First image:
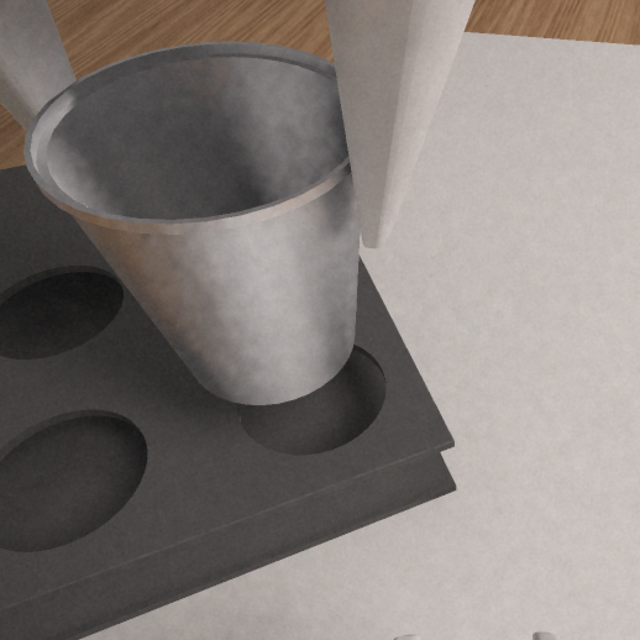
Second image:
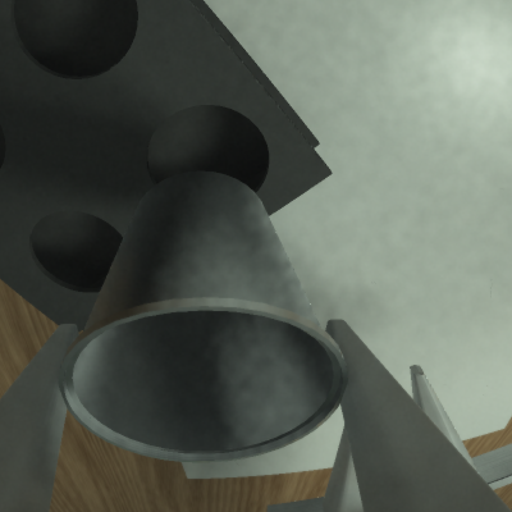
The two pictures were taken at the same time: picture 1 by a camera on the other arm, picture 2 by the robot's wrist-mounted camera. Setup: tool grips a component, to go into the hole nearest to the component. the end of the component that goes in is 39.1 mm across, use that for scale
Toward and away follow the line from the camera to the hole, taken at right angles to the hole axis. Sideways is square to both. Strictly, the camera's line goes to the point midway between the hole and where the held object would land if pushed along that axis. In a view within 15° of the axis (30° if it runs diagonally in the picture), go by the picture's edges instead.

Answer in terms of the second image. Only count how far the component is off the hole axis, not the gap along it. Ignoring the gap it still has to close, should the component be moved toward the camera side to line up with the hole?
Yes
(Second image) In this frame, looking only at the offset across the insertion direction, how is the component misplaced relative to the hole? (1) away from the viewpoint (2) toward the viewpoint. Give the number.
1
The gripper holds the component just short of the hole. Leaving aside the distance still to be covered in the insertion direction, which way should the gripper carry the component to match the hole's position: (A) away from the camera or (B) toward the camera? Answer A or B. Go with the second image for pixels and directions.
B
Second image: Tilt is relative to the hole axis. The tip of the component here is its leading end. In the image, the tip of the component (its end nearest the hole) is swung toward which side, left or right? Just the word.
left
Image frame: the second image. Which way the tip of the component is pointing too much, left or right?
It points too much to the left.
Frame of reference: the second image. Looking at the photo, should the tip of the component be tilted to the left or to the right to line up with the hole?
To the right.
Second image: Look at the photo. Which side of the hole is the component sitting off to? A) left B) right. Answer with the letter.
A
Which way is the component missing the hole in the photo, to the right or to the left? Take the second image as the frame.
It's missing it to the left.
